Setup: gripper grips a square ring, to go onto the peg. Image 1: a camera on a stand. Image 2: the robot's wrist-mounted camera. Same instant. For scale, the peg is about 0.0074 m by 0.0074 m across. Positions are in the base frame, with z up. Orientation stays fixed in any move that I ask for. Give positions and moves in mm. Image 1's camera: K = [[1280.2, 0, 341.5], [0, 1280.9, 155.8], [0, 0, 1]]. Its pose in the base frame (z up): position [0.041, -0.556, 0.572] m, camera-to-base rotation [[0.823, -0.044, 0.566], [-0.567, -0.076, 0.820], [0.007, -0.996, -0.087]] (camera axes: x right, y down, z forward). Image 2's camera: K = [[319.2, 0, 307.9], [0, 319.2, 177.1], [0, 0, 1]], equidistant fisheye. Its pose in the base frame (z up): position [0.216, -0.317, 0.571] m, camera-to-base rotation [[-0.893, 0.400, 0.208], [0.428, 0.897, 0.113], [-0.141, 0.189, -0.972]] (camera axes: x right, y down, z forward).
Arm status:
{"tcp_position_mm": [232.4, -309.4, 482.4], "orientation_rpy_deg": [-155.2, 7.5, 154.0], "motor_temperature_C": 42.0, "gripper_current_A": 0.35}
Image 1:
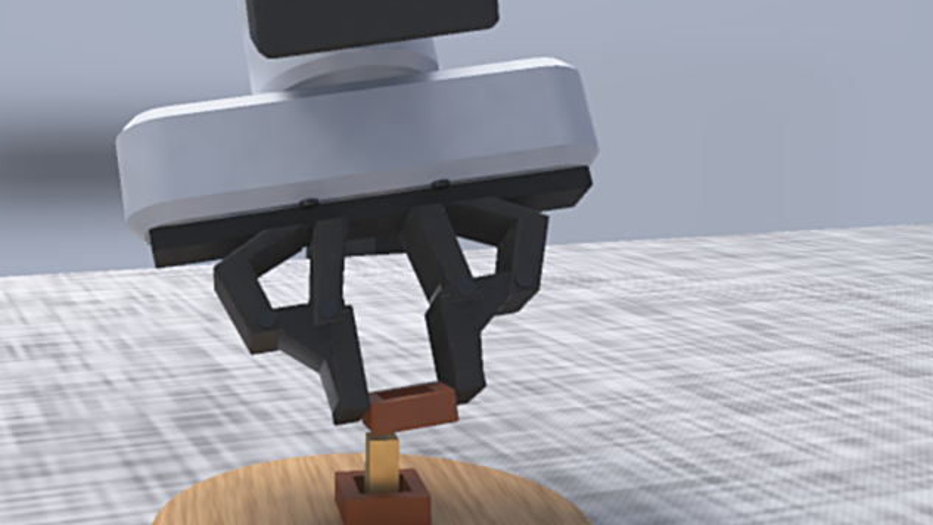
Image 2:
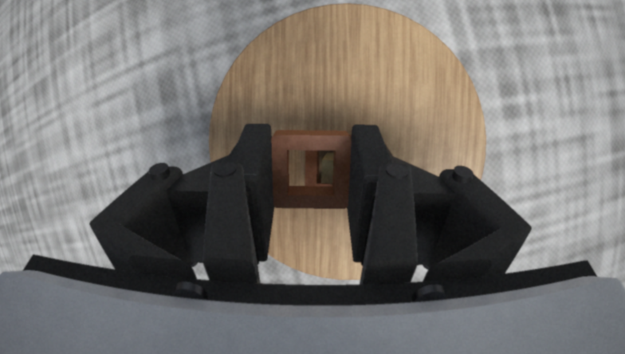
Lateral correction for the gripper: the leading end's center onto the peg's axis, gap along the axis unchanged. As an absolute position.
[227.7, -304.3, 482.4]
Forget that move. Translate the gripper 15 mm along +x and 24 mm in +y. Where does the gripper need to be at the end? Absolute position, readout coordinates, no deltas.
[247.4, -285.4, 482.4]
